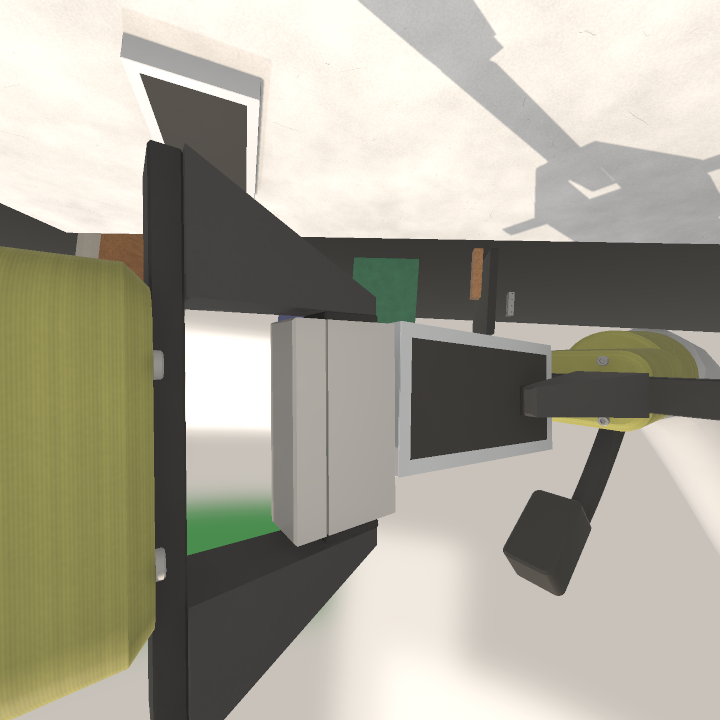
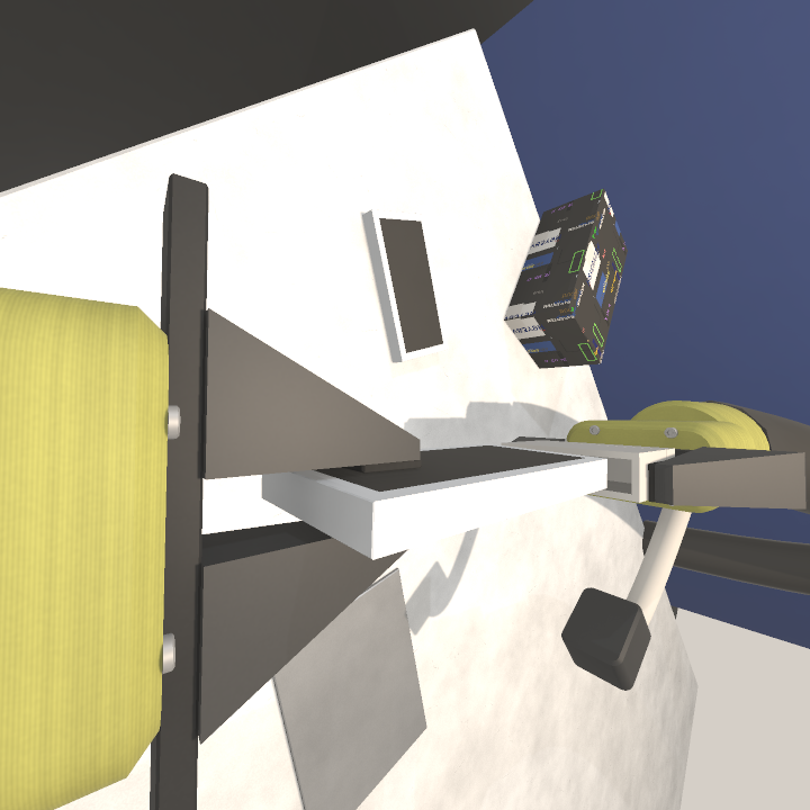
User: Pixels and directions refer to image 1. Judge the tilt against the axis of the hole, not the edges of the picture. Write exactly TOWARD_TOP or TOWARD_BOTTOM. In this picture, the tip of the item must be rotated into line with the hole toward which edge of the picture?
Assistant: TOWARD_BOTTOM

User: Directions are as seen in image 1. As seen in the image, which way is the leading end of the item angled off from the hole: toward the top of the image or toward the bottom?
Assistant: top

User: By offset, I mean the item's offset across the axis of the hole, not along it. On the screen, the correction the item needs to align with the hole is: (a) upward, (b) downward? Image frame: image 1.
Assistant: (b) downward

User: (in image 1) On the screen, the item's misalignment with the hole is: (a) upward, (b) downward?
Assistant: (a) upward

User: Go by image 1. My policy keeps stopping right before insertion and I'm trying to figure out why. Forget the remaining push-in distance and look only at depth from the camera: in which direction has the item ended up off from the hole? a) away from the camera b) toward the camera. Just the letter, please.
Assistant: a

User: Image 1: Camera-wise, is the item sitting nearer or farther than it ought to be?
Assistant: farther

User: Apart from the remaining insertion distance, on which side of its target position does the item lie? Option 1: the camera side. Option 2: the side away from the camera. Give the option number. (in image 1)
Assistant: 2
